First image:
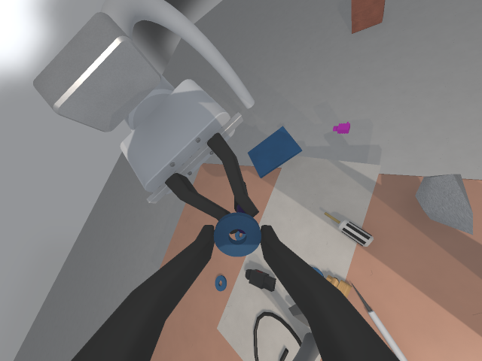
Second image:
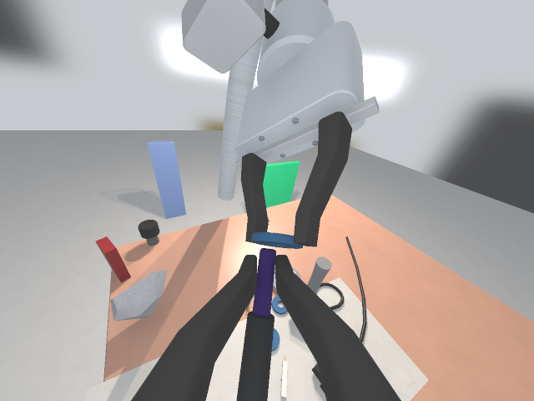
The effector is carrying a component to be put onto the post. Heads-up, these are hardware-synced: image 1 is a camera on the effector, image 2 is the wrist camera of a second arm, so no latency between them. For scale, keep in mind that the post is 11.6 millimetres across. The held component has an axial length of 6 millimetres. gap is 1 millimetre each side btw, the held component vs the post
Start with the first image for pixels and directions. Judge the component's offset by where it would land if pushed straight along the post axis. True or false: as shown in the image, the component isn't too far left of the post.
False

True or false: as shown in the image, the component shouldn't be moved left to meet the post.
True

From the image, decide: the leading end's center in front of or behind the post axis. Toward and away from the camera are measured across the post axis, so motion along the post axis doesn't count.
behind
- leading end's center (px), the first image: (237, 232)
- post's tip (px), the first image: (244, 228)
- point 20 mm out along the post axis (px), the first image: (246, 244)
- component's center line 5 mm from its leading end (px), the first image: (237, 236)
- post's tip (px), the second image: (268, 249)
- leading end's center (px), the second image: (276, 245)
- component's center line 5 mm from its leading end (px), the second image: (277, 237)
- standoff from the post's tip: 3 mm
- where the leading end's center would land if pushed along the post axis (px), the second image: (276, 249)
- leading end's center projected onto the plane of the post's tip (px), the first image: (237, 230)

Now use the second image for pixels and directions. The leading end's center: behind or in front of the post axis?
in front

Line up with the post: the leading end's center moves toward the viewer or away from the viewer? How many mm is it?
2 mm away
